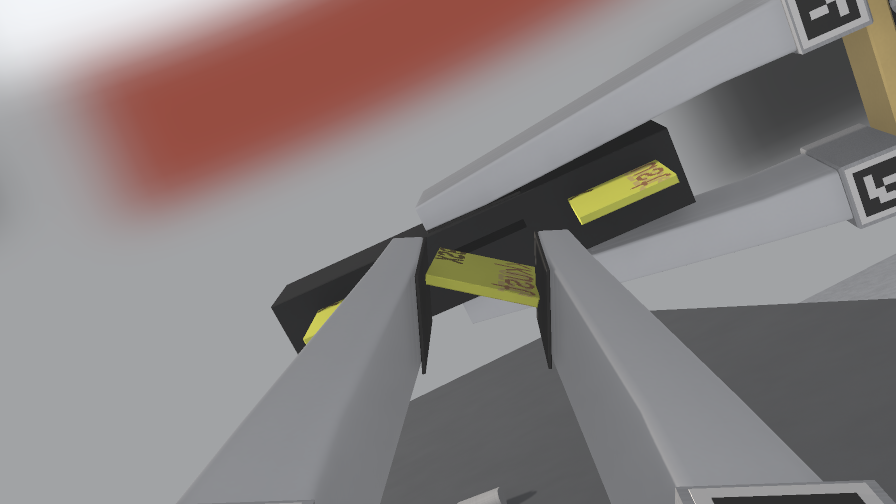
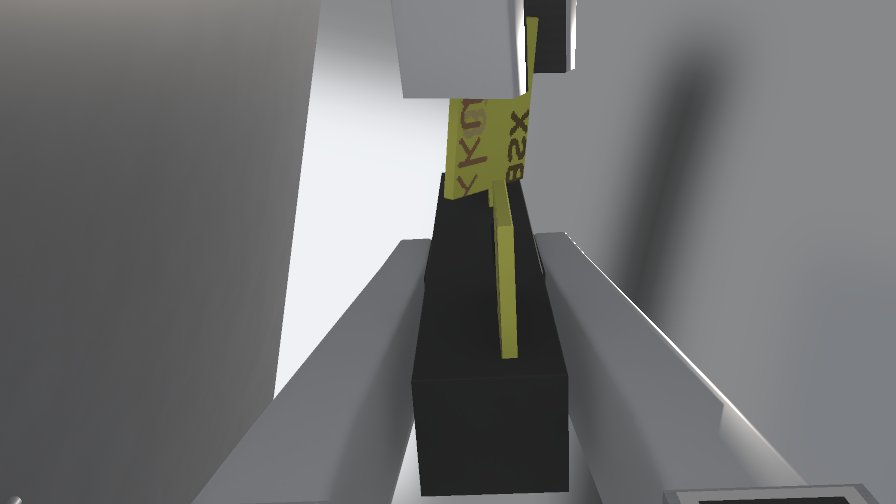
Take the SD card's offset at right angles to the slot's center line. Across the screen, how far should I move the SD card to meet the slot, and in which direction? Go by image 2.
2.0 mm to the right

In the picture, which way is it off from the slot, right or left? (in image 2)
left

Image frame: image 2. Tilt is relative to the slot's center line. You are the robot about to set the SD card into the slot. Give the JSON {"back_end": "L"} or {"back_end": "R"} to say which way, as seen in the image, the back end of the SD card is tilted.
{"back_end": "R"}

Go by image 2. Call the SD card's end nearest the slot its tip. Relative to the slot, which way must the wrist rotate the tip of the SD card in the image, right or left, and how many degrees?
Right, 6.9 degrees
